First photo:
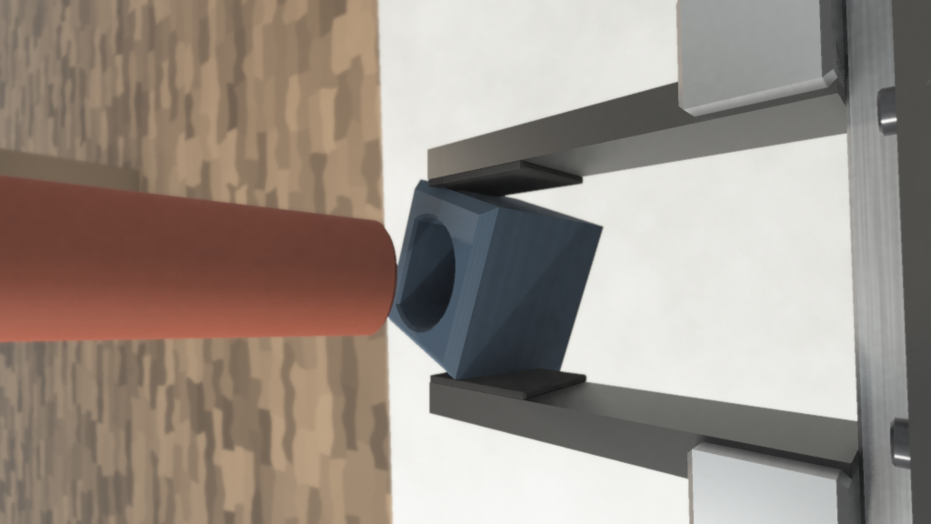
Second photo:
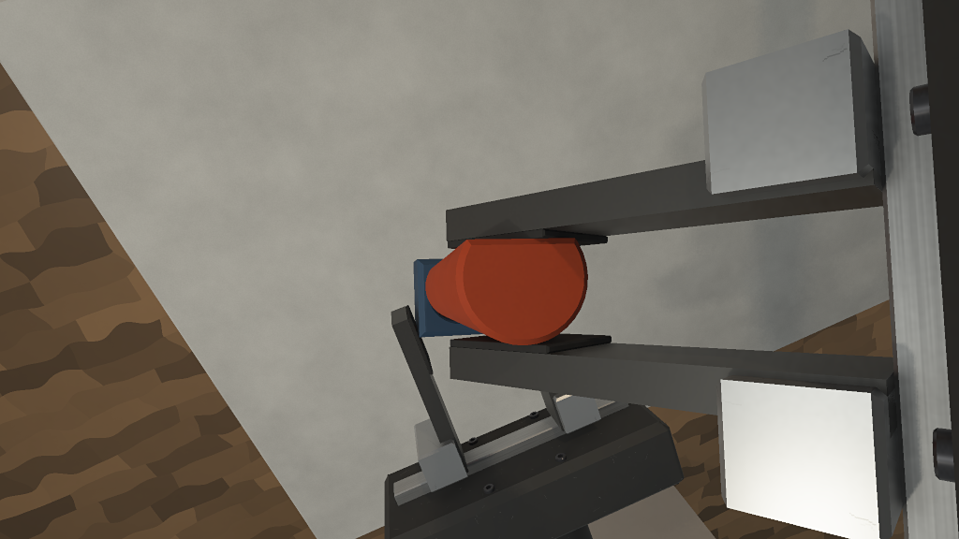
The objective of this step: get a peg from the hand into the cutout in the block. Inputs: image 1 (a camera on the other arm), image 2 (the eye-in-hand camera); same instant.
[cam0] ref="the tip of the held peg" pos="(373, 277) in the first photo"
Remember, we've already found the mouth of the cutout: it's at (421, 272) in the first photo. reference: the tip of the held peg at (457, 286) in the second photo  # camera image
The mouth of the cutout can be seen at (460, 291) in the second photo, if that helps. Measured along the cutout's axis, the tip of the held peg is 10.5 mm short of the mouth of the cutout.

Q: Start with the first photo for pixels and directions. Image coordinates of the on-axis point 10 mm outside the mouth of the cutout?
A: (382, 269)
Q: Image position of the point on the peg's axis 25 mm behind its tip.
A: (254, 271)
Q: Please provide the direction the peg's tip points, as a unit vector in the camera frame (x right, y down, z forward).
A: [0.82, 0.06, 0.56]
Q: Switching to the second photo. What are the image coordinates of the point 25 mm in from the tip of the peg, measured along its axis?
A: (465, 285)
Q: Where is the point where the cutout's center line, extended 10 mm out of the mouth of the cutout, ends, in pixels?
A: (463, 291)
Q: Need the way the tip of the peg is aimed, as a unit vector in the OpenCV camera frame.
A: [-0.15, 0.05, 0.99]
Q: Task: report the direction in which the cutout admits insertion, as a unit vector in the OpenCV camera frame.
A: [-0.17, 0.02, 0.98]
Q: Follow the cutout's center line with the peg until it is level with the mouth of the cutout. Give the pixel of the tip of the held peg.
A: (454, 286)
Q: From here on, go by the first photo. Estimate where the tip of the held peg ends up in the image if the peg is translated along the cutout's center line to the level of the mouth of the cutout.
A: (414, 280)
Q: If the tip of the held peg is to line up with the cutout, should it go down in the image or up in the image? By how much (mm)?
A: 1.9 mm up
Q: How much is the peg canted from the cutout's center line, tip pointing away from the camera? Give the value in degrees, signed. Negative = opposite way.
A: -2
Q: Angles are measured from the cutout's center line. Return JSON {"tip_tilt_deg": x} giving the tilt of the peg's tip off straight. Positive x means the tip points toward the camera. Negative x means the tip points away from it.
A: {"tip_tilt_deg": 2}
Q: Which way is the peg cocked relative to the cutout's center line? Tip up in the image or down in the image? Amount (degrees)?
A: 1° up
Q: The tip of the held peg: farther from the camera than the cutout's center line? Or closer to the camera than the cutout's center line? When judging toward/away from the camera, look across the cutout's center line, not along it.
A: Farther
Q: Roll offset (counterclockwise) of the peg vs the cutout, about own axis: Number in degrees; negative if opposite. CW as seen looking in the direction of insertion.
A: 0
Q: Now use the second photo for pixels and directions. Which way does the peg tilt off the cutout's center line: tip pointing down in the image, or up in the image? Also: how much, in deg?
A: 1° down
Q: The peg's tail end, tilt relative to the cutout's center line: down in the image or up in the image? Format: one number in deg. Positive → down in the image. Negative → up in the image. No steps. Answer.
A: -1
